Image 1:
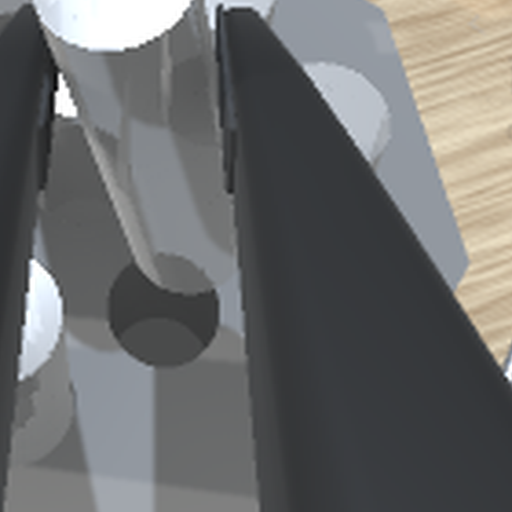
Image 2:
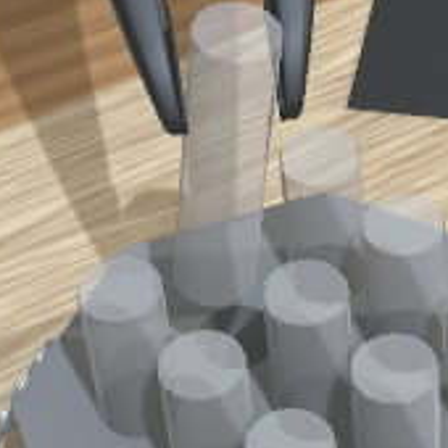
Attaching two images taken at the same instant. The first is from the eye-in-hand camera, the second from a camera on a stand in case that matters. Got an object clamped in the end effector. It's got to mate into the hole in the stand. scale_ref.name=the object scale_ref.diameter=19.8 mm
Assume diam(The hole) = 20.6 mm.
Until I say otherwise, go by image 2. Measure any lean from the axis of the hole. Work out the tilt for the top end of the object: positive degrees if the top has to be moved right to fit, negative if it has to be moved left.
-9°
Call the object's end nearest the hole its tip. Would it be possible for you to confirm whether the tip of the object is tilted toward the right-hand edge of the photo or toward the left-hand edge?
It is tilted toward the left-hand edge.
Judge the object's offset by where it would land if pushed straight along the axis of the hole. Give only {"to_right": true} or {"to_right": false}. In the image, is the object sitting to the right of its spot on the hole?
{"to_right": false}
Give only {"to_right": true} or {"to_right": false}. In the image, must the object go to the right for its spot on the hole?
{"to_right": true}
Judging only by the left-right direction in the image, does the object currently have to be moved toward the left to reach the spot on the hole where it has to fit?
No
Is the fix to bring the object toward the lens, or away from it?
Away from the lens, 3.0 mm.
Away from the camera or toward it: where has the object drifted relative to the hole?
Toward it
